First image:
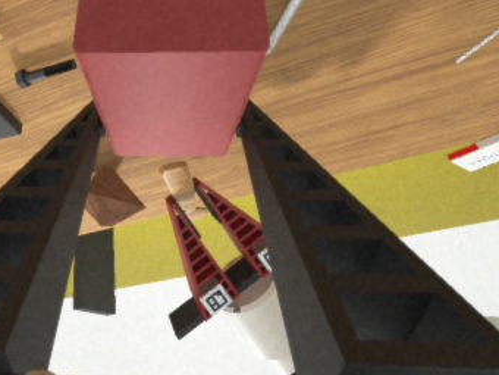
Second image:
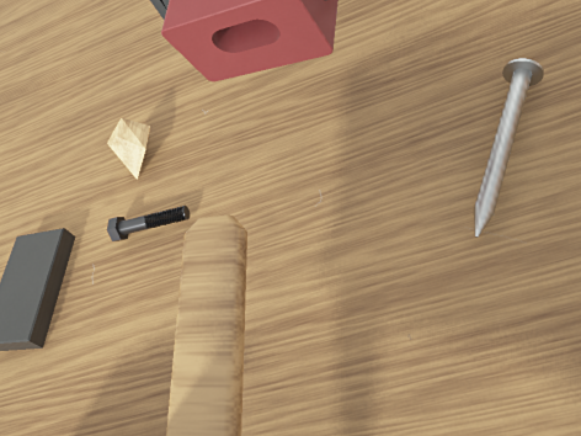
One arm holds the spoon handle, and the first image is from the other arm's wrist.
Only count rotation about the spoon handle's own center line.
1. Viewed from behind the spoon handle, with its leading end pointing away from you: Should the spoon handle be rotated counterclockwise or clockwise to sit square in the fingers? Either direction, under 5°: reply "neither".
Clockwise

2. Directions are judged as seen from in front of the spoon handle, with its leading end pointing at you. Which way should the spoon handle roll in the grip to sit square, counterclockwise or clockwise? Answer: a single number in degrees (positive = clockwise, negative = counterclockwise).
-23

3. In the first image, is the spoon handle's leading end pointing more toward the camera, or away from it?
Toward

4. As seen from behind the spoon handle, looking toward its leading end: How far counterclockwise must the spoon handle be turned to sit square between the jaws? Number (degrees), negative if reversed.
-23
